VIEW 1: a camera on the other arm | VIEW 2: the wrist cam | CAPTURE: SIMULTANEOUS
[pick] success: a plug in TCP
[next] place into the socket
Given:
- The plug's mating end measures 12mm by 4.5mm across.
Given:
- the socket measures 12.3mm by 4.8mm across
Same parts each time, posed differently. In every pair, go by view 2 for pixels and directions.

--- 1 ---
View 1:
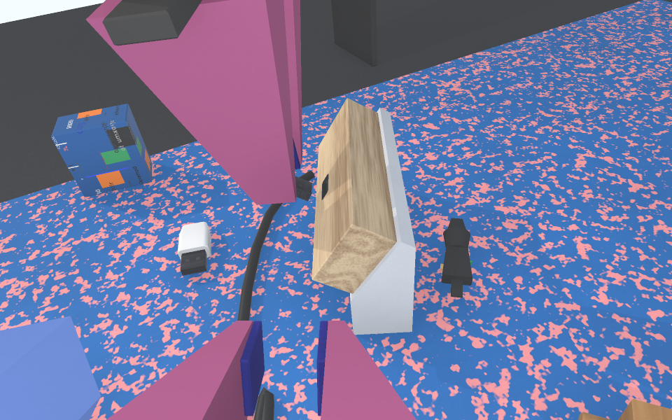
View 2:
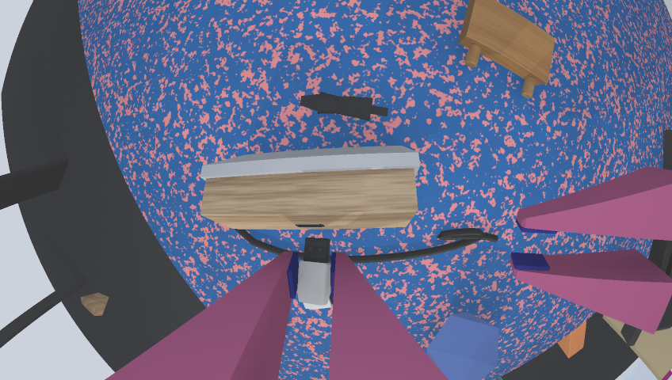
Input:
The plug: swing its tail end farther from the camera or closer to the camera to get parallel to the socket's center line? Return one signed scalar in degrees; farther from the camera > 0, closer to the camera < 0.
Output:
-5

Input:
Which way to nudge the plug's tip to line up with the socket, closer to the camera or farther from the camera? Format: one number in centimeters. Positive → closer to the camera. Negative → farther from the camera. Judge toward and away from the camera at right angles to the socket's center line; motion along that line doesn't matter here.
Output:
+0.3

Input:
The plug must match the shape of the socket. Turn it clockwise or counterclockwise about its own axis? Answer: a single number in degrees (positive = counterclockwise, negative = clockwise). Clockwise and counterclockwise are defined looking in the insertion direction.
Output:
-13

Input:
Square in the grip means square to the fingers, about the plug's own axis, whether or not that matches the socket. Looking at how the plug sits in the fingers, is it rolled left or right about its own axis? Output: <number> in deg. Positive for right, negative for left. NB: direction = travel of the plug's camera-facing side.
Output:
-19
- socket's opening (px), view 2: (310, 225)
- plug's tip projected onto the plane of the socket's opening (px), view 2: (318, 227)

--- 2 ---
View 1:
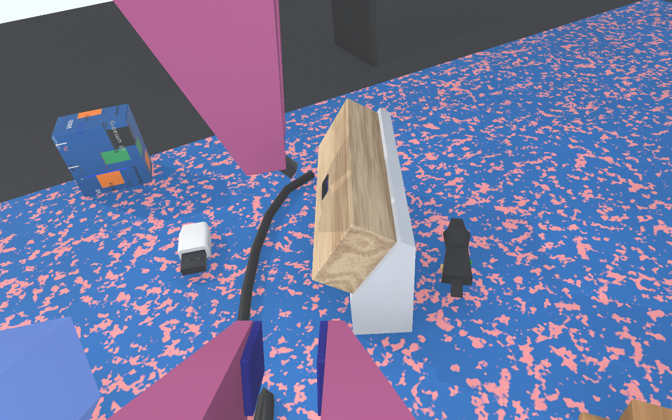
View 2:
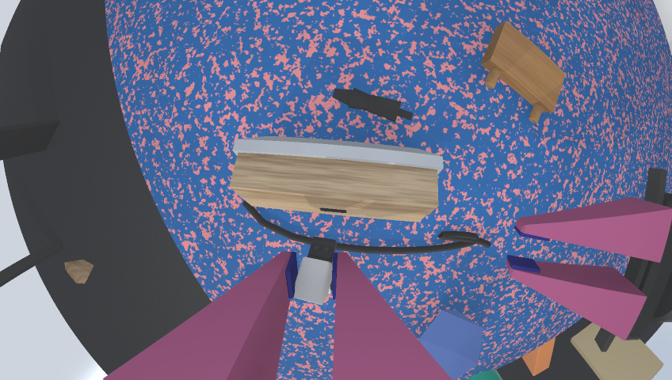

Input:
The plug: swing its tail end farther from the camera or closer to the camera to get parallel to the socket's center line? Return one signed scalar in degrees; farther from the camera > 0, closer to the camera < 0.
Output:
+9

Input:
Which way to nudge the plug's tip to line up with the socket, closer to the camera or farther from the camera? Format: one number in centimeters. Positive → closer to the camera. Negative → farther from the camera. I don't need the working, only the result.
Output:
0.0

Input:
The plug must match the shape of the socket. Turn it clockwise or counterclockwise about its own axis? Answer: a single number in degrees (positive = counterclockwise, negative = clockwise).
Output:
-15

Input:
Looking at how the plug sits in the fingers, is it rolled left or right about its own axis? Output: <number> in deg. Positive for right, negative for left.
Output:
-13
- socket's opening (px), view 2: (333, 210)
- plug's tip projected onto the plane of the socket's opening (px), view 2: (328, 210)

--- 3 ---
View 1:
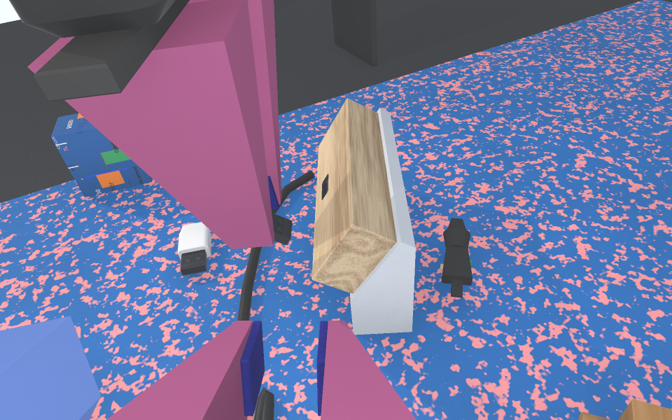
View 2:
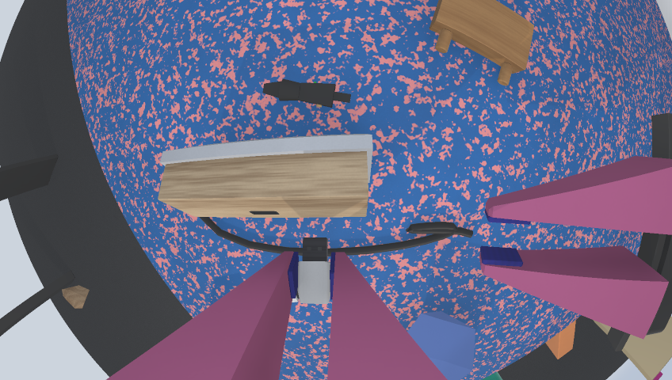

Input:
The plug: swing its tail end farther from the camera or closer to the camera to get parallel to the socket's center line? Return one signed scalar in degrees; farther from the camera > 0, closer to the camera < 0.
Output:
0

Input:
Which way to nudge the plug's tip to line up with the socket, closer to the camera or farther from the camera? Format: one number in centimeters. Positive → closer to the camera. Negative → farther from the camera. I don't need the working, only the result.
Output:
+0.7

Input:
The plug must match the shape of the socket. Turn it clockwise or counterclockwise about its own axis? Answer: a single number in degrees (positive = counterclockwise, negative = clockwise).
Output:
-2

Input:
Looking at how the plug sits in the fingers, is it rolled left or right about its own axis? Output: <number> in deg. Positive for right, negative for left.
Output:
-5
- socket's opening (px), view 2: (264, 212)
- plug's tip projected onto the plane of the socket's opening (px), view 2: (315, 219)
